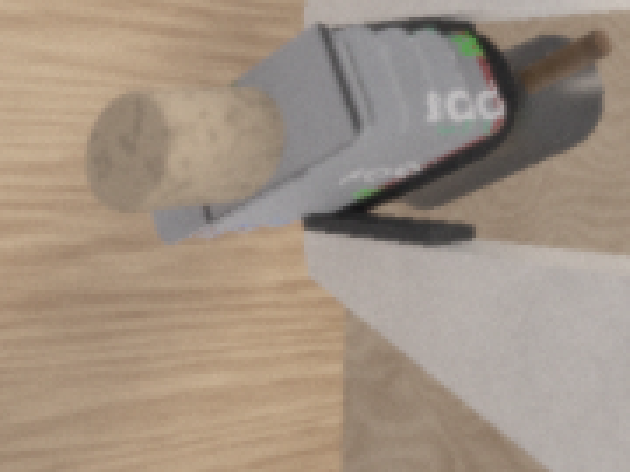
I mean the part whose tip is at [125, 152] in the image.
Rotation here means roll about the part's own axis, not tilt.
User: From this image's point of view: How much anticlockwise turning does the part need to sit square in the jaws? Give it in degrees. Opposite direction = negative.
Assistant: -24

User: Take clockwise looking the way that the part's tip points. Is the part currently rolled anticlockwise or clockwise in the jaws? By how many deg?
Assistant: clockwise, 24°

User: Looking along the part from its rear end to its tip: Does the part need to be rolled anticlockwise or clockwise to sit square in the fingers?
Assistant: anticlockwise

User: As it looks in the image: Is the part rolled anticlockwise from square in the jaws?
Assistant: yes
